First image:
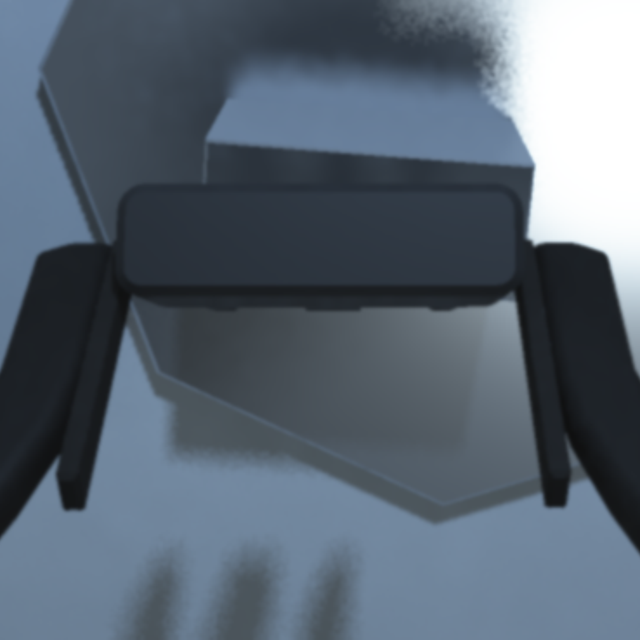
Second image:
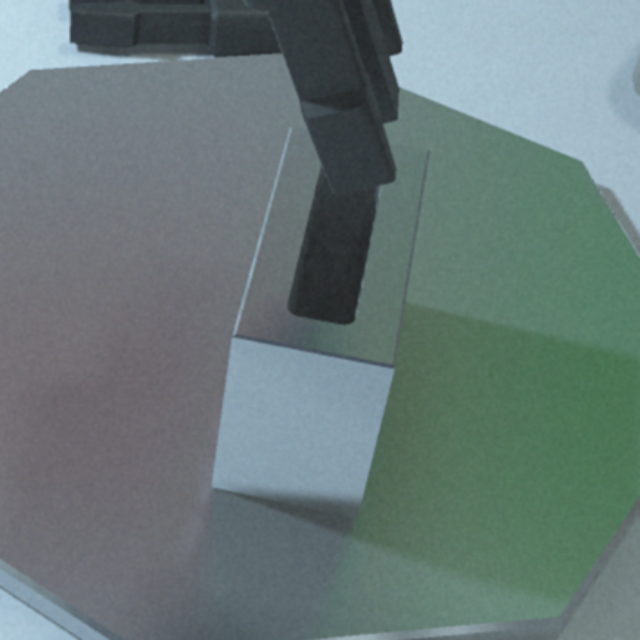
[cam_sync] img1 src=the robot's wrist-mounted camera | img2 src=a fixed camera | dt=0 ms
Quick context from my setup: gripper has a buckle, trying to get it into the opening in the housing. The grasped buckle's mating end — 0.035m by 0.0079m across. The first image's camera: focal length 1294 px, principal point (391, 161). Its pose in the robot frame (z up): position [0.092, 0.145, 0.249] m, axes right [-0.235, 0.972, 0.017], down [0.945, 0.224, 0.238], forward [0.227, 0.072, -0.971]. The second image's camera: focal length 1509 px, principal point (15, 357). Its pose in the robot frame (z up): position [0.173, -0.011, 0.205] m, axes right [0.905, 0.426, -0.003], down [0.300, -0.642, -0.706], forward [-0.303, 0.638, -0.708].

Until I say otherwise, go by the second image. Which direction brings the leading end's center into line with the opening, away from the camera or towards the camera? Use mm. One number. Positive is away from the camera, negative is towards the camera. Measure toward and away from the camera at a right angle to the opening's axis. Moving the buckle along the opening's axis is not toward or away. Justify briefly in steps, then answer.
The second image: leading end at (369, 113), opening at (338, 235)
The first image: leading end at (333, 280), opening at (365, 222)
Let g be the gap along the axis, d the offset away from the second image's camera, and s the offset to the right in the second image
s ≈ 0.9 mm
In the second image it looks 16.1 mm out along the axis: 0.77 g + 0.64 d = 16.1
In the first image it looks -4.1 mm across the axis (right is positive): 1.0 d - 0.06 s = -4.1
Solving: g = 24.3 mm, d = -4.0 mm
Answer: 4.0
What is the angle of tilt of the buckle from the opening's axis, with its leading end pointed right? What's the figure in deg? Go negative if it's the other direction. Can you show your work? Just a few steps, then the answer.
Leading end at (369, 113)
10 mm back along its center line: (348, 50)
If it were straight, that would be at (382, 47)
The difference has a component of 33.0 px left
At about 8.15 px/mm, that's 33.0 / 8.15 = 4.0 mm
Its tail end leans asin(4.0 / 10) = 24° that way, so its leading end points right
Answer: 24
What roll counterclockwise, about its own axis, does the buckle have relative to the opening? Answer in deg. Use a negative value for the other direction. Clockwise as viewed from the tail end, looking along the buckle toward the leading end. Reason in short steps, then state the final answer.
Across its leading end, its midline runs from (339, 120) to (399, 106)
Matched to the opening, that would run from (339, 118) to (399, 108)
So it's rolled about 4° counterclockwise
Answer: 4
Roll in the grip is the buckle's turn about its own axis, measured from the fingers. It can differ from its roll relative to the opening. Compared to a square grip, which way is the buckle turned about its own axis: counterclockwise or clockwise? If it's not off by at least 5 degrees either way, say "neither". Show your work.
Across its leading end, its midline runs from (339, 120) to (399, 106)
Square in the fingers, that would run from (339, 120) to (399, 106)
So it's rolled about 0°
Answer: neither
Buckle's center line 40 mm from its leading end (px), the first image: (322, 245)
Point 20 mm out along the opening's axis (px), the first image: (365, 265)
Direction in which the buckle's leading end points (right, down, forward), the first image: [-0.02, 0.18, 0.98]
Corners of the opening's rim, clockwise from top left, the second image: (323, 154), (386, 165), (354, 327), (284, 313)
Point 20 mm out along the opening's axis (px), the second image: (360, 121)
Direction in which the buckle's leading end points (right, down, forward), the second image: [0.40, 0.70, 0.59]
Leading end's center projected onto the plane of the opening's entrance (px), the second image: (341, 255)
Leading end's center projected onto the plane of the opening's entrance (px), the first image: (338, 227)
